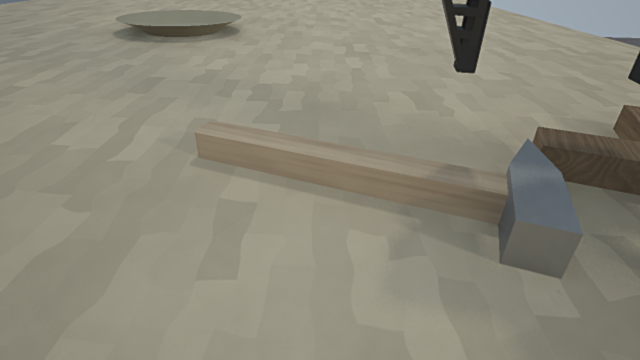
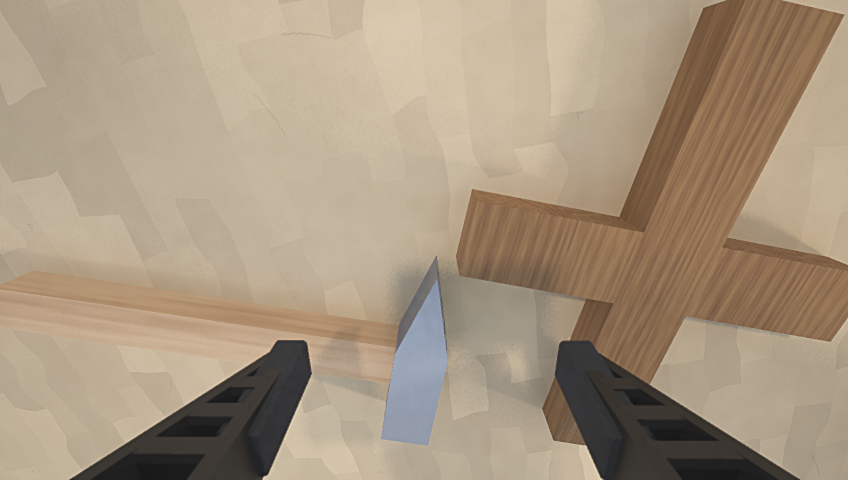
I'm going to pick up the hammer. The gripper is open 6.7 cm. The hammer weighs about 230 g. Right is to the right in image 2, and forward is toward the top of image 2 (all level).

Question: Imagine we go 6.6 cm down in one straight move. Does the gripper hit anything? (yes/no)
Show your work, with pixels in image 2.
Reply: Path of the gripper's tip: [432, 358] to [431, 258]
Height above the table: 5.4 cm to -1.2 cm
After 3.7 cm, a finger hits the cross-shaped wooden block at [545, 277].
Answer: yes
